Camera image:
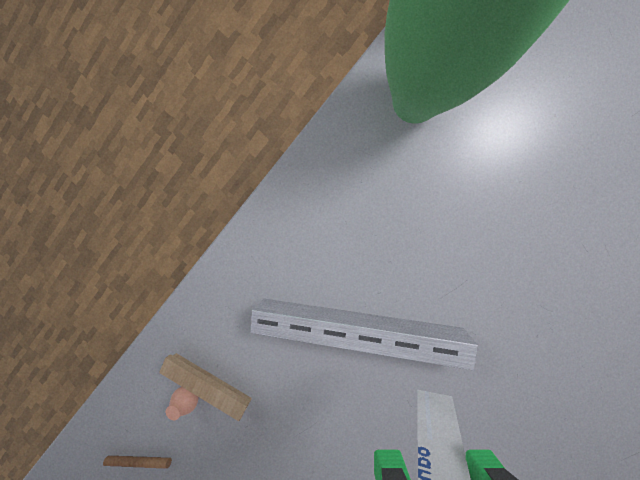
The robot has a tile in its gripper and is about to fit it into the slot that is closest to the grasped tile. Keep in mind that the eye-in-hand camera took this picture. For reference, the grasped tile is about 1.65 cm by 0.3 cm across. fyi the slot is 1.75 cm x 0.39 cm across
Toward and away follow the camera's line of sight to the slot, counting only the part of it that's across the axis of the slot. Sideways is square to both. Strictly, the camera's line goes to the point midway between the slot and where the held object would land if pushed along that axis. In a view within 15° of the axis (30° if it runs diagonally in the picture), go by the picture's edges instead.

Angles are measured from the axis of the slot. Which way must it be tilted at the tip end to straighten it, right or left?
left

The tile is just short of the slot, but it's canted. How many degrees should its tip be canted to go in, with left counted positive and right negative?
+9°

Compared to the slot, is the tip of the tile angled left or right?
Right.

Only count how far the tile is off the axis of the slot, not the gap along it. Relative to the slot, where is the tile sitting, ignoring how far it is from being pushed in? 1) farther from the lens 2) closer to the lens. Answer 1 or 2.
2

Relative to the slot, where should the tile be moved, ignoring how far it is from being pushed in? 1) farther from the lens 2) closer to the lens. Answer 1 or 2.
1

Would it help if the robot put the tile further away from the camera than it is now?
Yes

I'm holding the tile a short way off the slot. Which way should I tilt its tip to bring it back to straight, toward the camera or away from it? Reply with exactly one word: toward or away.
toward

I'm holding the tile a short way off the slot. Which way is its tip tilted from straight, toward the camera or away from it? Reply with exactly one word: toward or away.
away

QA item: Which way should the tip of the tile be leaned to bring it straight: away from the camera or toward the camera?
The tip should be leaned 9° toward the camera.

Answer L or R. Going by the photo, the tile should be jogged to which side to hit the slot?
L

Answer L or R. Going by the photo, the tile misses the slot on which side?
R

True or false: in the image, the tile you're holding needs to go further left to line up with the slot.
True

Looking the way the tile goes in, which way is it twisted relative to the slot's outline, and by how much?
Counterclockwise, 6°
